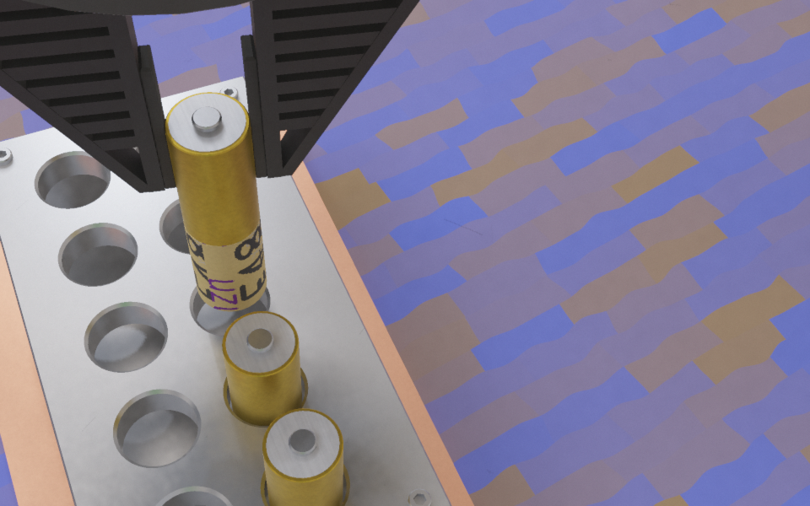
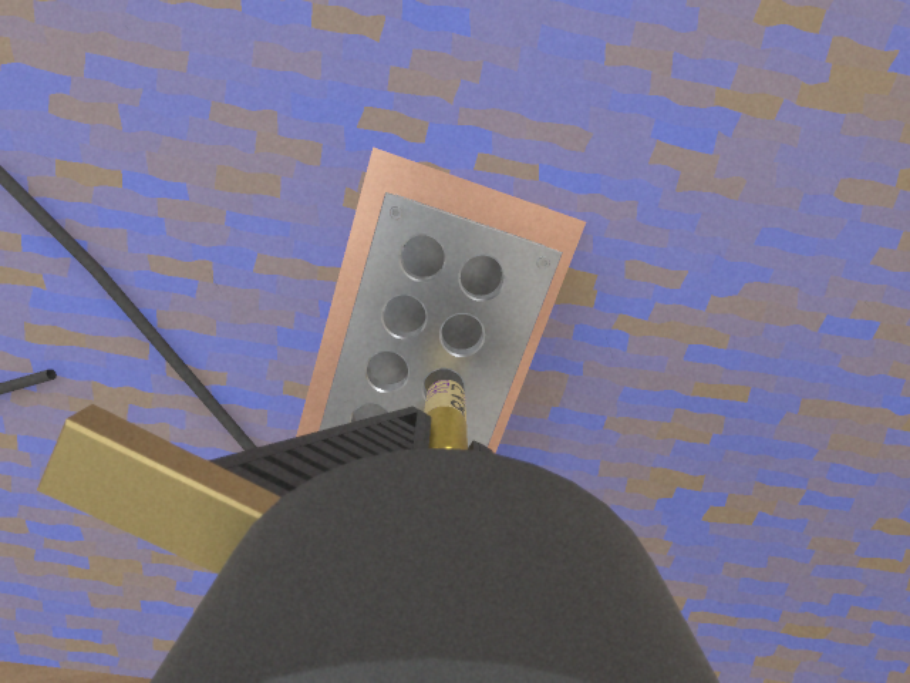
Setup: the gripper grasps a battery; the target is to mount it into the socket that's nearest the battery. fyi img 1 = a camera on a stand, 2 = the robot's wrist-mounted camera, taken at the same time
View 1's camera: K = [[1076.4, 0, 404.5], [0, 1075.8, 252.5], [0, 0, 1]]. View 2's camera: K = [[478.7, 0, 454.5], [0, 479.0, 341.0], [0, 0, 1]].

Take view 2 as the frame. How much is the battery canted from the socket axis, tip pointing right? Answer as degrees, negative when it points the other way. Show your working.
Tip at (445, 397)
30 mm back along its center line: (444, 435)
If it were straight, that would be at (445, 435)
The difference has a component of 1.2 px left
At about 3.26 px/mm, that's 1.2 / 3.26 = 0.4 mm
Its back end leans asin(0.4 / 30) = 1° that way, so its tip points right
Answer: 1

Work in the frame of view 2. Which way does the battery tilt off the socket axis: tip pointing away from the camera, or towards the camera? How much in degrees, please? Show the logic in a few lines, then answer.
If it were straight, the battery would be seen about 22° from end-on
It's seen about 23° from end-on
Its back end leans 23 - 22 = 1° away from the camera, so its tip points towards the camera
Answer: 1° towards

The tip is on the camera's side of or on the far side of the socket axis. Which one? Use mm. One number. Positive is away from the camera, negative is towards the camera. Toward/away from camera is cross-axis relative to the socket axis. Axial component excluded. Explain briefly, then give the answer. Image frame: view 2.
View 2: tip at (445, 397), socket at (443, 389)
View 1: tip at (232, 282), socket at (230, 302)
Let g be the gap along the axis, d the offset away from view 2's camera, and s the offset to the right in view 2
s ≈ 0.9 mm
In view 2 it looks 3.0 mm out along the axis: 0.37 g + 0.93 d - 0.01 s = 3.0
In view 1 it looks 3.9 mm out along the axis: 0.55 g - 0.74 d + 0.4 s = 3.9
Solving: g = 7.0 mm, d = 0.4 mm
Answer: 0.4
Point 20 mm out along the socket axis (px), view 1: (221, 247)
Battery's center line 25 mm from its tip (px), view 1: (220, 210)
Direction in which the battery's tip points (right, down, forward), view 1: [-0.05, 0.56, 0.82]
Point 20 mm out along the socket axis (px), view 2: (443, 410)
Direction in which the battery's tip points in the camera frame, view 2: [0.00, -0.28, 0.96]
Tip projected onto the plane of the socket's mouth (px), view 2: (445, 390)
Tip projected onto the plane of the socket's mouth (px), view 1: (234, 301)

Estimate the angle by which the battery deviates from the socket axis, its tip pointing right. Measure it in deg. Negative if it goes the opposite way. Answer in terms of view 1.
0

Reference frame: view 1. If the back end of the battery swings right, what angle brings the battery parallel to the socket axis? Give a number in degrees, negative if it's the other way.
0
